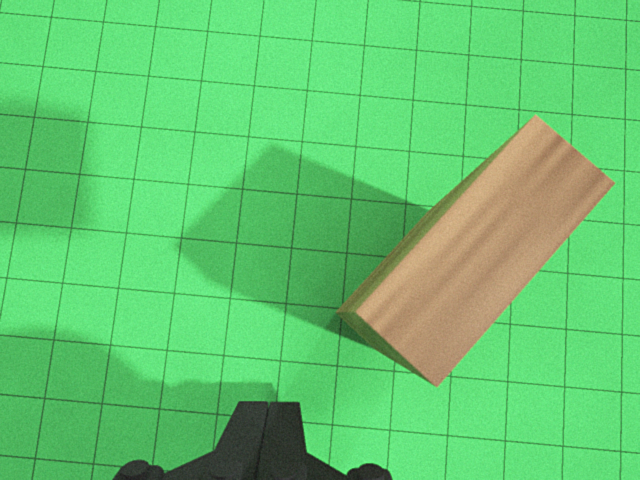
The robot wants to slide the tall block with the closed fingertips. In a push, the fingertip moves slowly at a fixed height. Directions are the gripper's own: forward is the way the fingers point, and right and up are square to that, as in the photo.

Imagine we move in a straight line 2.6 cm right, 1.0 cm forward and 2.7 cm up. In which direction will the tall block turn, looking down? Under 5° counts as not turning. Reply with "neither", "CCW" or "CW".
neither

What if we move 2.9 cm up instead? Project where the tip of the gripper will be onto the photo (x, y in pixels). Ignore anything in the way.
[269, 310]
